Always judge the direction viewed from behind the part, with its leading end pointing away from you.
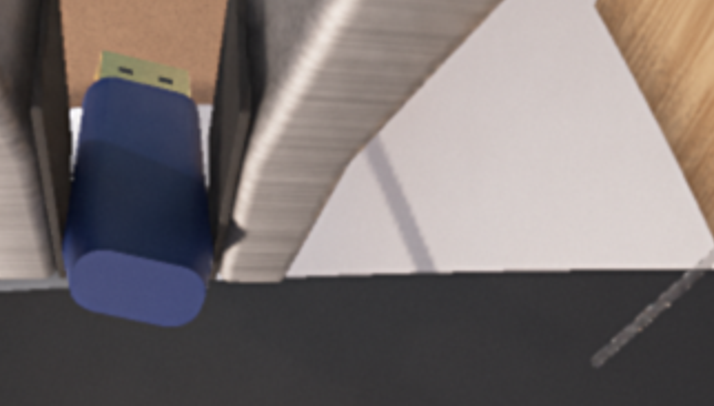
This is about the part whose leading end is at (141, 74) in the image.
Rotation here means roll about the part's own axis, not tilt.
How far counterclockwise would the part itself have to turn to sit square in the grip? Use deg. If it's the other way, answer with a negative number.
14
